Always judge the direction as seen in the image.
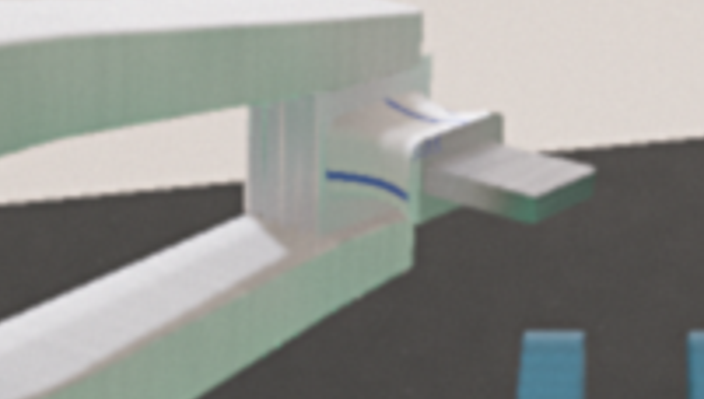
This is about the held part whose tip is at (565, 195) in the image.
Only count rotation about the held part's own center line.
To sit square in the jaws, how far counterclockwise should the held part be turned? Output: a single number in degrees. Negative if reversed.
-1
